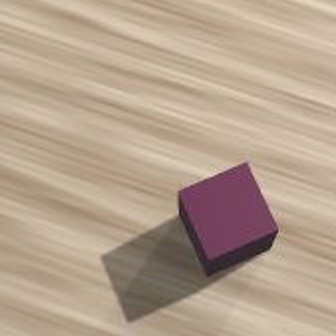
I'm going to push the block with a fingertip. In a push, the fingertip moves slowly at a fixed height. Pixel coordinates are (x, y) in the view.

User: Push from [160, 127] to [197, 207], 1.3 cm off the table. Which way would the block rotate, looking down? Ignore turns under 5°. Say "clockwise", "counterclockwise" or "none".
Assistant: counterclockwise
